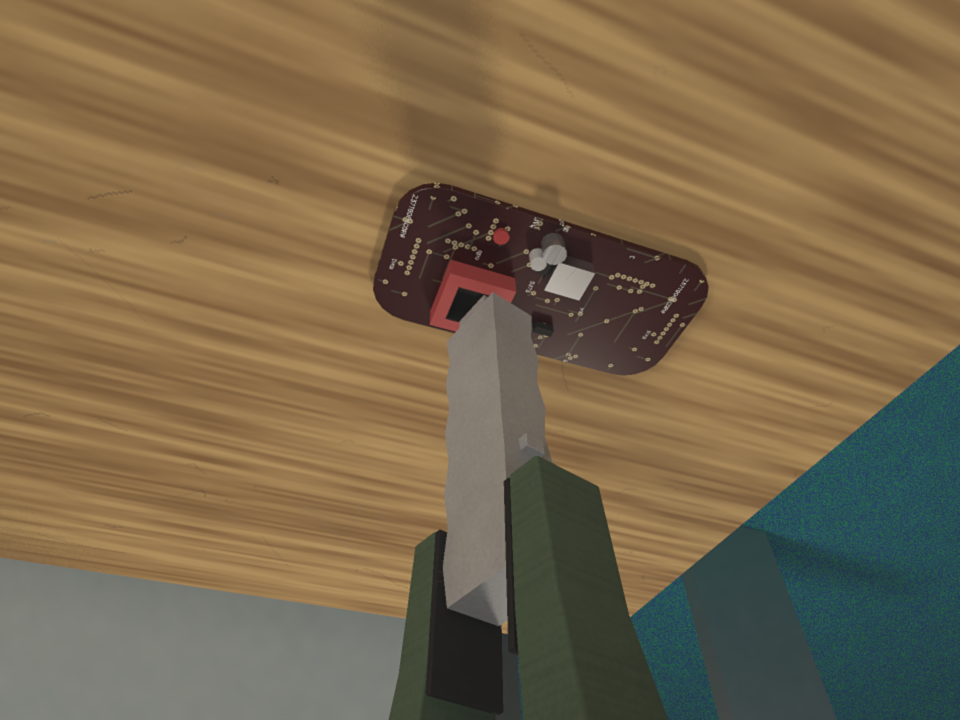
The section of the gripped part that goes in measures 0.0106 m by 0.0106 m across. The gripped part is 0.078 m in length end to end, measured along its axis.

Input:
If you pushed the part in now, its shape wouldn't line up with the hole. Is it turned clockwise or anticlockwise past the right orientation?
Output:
It's turned clockwise past it.
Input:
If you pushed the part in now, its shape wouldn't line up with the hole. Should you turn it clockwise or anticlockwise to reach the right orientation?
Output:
Turn it anticlockwise.
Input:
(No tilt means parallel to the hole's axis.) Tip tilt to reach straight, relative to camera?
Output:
2.8° toward the camera.
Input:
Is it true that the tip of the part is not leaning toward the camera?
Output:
Yes
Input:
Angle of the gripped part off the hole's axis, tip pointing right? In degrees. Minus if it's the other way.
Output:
-0.7
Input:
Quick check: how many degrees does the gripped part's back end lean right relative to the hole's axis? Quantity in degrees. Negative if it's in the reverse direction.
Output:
+0.7
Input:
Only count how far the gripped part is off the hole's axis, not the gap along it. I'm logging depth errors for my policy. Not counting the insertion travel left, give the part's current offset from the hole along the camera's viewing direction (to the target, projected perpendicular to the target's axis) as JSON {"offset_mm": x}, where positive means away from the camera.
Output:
{"offset_mm": -3.6}
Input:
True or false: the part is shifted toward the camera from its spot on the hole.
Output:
True
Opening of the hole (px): (472, 308)
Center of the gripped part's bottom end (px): (487, 316)
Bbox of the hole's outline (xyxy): [447, 288, 497, 327]
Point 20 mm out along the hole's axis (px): (472, 358)
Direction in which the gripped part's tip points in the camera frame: [-0.03, -0.65, 0.76]
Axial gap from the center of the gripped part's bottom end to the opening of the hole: 7.9 mm
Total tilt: 2.9°
